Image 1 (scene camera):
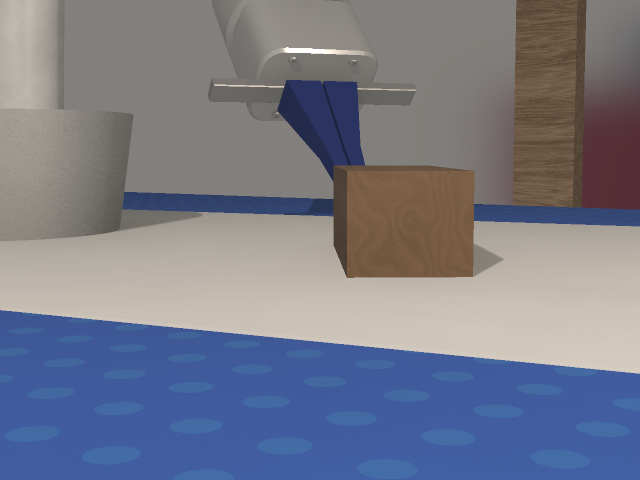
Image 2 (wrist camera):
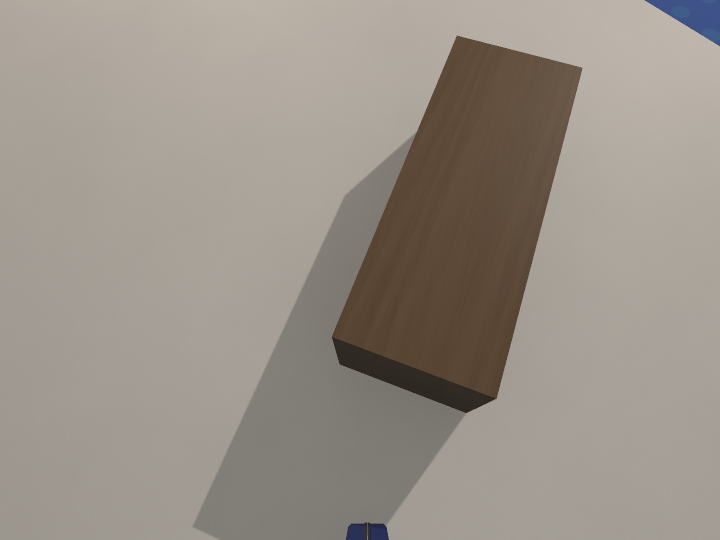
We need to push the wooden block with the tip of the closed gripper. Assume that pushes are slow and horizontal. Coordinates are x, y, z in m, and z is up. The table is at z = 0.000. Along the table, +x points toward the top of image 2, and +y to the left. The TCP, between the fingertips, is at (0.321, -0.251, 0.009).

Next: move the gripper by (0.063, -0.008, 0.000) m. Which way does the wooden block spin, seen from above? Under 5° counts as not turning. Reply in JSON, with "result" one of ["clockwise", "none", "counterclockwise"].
{"result": "clockwise"}
